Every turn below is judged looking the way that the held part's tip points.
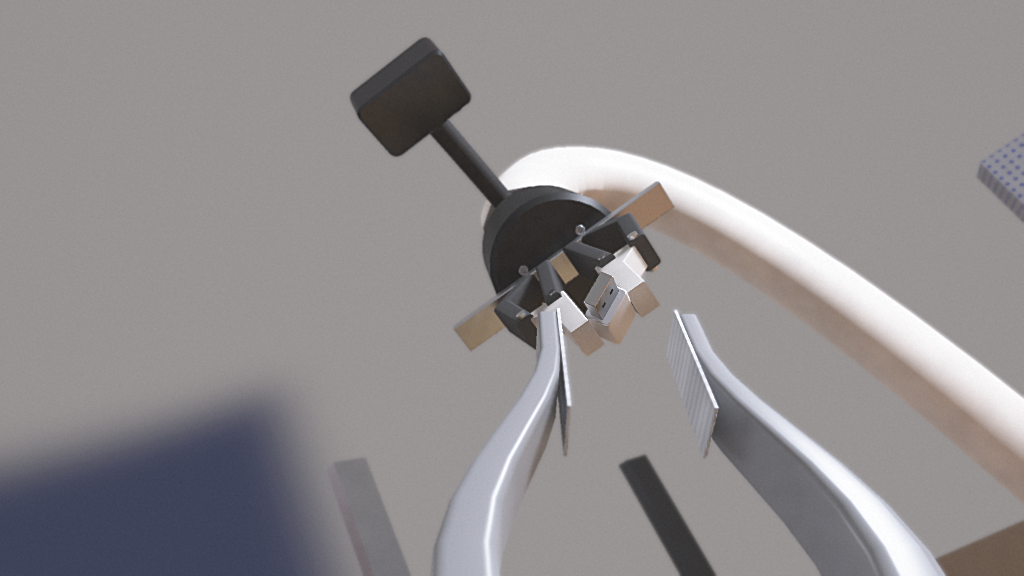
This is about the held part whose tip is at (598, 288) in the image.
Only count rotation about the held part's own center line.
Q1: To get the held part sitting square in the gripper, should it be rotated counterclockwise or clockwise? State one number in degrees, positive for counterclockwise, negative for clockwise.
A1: +27.1
